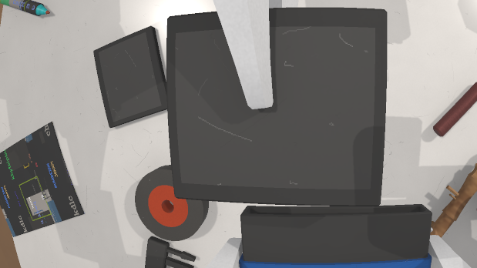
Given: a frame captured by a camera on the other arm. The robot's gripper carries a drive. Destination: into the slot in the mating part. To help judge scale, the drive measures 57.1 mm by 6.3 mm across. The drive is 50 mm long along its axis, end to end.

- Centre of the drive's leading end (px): (273, 201)
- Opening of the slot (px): (337, 210)
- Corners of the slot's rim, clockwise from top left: (250, 206), (419, 205), (426, 211), (246, 213)
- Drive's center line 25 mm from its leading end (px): (271, 108)
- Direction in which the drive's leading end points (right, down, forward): [-0.01, 0.98, 0.18]
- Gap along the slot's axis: 8 mm
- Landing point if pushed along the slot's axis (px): (274, 227)
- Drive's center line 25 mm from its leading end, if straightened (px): (272, 108)
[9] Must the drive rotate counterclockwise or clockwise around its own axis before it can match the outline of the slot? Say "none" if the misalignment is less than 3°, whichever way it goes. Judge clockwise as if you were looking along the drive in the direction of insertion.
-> none
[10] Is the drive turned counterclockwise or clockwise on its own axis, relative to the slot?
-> Clockwise
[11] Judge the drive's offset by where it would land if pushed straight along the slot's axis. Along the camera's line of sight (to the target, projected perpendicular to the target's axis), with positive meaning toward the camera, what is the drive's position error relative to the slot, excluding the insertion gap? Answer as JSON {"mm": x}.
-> {"mm": 15}
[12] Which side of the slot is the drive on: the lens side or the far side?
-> the lens side
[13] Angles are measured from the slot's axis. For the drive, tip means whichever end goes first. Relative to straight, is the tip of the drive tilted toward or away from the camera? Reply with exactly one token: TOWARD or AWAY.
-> AWAY
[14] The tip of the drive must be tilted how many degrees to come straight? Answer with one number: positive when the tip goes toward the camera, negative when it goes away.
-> +6°
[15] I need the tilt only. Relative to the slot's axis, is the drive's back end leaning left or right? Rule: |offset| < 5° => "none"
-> none
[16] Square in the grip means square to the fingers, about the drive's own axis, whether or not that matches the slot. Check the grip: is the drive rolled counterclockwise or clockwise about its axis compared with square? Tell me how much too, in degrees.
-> 16° counterclockwise
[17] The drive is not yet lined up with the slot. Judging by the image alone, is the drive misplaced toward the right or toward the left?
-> Toward the left
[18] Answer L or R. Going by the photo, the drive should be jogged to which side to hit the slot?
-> R
